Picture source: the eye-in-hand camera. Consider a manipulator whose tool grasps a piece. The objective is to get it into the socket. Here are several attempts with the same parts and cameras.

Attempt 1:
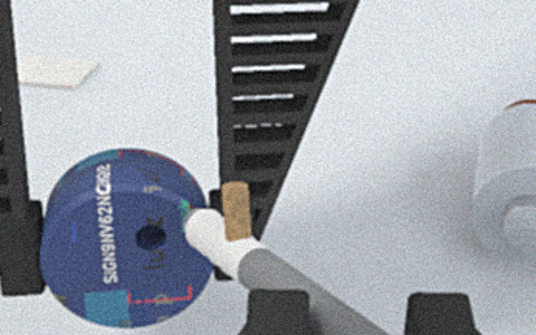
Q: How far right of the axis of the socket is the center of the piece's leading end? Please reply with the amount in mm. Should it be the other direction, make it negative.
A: +8.6

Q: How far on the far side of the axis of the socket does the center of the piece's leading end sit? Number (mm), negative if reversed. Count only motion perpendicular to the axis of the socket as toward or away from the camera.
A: -5.1

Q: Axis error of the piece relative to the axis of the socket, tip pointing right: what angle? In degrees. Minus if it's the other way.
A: -18

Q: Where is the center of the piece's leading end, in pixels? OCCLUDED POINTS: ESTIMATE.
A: [194, 221]

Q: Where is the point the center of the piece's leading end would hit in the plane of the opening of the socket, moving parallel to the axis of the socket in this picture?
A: [193, 211]

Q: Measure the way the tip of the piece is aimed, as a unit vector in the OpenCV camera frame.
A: [-0.45, -0.24, 0.86]

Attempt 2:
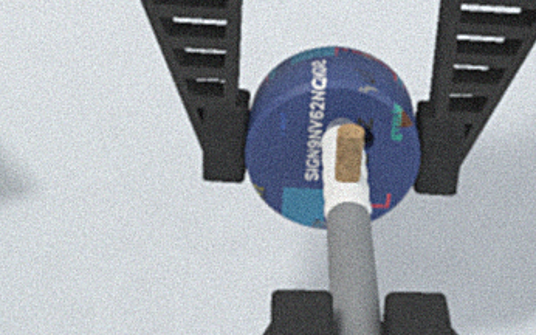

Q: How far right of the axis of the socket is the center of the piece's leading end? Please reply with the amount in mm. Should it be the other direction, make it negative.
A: -3.1

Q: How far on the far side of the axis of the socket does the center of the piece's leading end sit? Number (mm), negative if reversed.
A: -3.8

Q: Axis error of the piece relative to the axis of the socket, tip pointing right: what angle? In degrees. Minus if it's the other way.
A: -1

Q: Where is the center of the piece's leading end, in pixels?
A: [341, 128]

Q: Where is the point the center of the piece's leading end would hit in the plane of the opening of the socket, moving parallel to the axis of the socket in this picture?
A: [341, 123]

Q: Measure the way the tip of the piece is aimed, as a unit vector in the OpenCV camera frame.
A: [0.00, -0.57, 0.82]

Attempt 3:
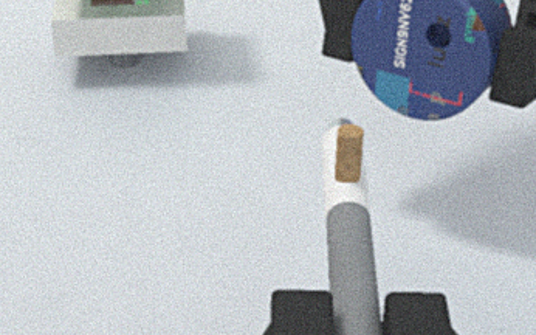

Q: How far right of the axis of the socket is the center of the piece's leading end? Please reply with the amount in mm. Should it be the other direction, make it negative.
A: -0.2

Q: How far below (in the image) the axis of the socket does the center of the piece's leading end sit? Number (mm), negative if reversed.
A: +3.1

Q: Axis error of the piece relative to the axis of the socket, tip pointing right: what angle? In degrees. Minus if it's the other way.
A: -30

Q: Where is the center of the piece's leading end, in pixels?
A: [341, 128]

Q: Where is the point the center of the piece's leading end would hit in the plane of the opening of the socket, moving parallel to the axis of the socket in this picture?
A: [436, 49]

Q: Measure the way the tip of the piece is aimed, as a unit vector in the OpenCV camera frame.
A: [0.00, -0.57, 0.82]

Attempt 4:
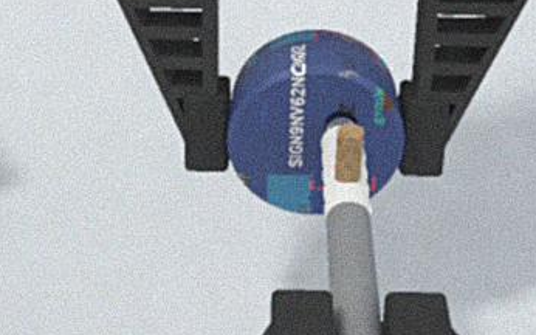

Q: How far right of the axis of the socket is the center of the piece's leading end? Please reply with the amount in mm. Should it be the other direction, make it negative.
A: 0.0

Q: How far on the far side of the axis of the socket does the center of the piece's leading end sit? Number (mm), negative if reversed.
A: 0.0

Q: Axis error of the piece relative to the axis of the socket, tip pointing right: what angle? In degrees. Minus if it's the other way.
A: 0

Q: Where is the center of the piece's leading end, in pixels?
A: [341, 128]

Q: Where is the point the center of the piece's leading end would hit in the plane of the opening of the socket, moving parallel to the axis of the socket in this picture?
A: [341, 124]

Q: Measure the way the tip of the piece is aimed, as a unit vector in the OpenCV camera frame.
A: [0.00, -0.57, 0.82]

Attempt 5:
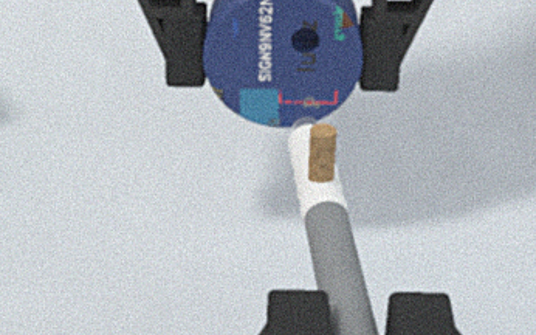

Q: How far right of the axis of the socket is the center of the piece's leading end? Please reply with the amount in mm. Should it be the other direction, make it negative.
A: -0.3

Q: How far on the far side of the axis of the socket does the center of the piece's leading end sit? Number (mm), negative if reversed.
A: +3.0

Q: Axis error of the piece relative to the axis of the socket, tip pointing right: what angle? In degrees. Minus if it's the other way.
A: -6

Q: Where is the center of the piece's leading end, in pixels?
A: [305, 127]

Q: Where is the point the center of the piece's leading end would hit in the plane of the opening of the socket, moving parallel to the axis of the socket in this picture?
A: [303, 54]

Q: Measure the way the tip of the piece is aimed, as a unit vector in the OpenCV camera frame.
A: [-0.11, -0.57, 0.81]
